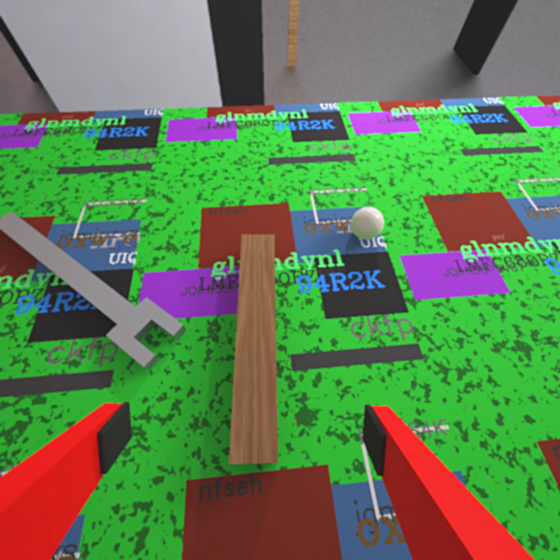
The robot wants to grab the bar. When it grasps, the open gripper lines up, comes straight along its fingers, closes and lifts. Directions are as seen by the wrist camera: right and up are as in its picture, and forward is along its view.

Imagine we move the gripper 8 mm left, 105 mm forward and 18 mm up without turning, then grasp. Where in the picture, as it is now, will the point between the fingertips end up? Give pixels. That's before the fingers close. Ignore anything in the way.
(252, 328)

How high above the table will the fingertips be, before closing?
21 mm

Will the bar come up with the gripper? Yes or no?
Yes

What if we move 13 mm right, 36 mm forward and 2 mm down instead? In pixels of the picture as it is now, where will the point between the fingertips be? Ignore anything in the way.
(282, 390)

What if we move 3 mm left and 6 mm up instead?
(239, 404)

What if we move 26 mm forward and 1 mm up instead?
(253, 391)

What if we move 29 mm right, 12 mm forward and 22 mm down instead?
(319, 460)
